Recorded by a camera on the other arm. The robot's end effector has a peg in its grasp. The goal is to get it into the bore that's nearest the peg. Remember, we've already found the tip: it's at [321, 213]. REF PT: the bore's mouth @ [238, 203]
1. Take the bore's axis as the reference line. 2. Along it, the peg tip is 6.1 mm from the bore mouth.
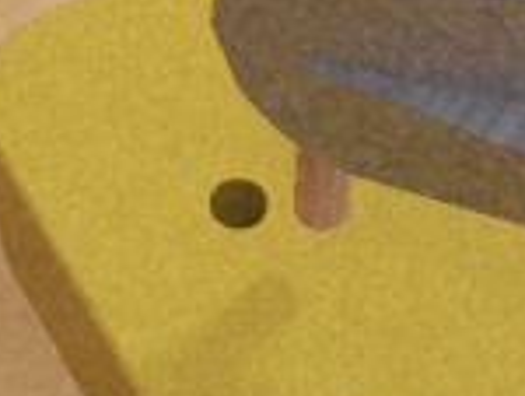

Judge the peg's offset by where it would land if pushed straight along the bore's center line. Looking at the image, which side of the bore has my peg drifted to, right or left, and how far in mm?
Right, 8 mm

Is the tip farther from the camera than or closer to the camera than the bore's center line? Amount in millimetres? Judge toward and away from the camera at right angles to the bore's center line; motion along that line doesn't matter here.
4 mm closer

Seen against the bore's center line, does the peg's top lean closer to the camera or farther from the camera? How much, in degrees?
5° farther

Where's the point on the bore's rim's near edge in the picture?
[235, 229]

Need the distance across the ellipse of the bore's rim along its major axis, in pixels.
59

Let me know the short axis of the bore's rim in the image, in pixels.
51

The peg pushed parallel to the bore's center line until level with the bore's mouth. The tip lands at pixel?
[315, 248]
